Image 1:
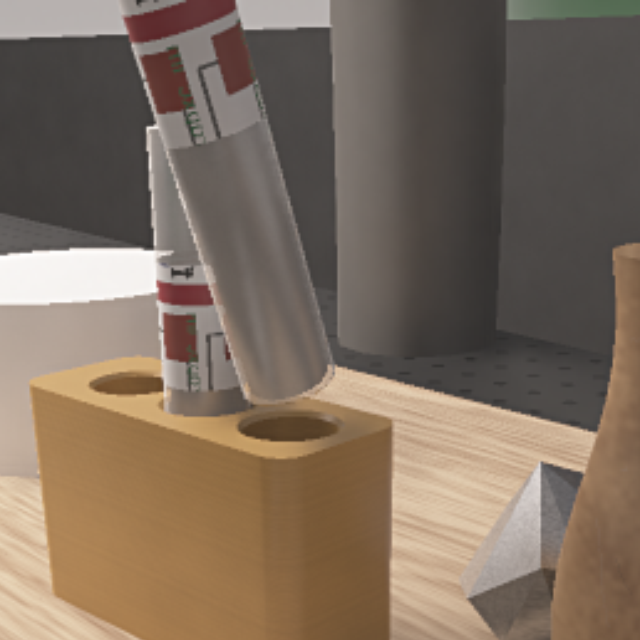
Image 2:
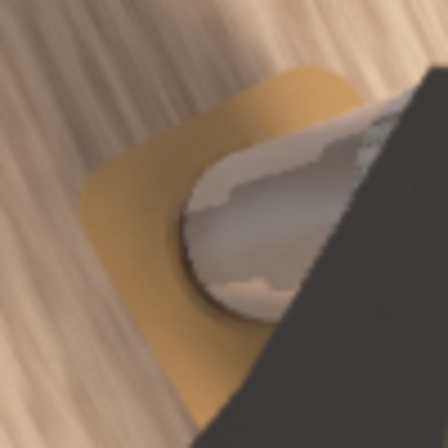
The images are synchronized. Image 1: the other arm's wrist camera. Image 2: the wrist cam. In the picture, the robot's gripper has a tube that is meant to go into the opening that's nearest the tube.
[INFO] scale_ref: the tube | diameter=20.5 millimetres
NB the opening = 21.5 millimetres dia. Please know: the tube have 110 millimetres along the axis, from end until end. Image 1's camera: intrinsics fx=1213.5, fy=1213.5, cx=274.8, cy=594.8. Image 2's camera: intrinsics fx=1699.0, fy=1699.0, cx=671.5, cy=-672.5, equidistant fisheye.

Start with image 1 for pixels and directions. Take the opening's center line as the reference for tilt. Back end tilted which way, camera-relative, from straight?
Toward the camera.
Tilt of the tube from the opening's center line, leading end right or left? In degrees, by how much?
Right, 14 degrees
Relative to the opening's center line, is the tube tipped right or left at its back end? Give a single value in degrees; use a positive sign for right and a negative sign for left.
-14
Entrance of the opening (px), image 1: (290, 425)
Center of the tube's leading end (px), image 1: (290, 385)
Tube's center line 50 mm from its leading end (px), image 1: (222, 155)
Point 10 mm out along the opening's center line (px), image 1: (289, 380)
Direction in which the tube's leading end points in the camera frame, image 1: [0.27, 0.81, 0.53]
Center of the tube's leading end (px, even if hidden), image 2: (268, 234)
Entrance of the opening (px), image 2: (266, 241)
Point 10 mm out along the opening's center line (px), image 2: (269, 242)
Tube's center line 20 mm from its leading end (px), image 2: (327, 221)
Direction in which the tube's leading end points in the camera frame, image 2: [-0.51, 0.52, 0.69]
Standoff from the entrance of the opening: 9 mm
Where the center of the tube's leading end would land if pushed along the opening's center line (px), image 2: (265, 233)
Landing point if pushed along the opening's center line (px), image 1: (291, 426)
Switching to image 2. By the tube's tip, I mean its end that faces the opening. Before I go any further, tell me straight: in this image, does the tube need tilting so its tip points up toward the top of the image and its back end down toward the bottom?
Yes
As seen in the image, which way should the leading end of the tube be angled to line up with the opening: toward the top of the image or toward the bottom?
top
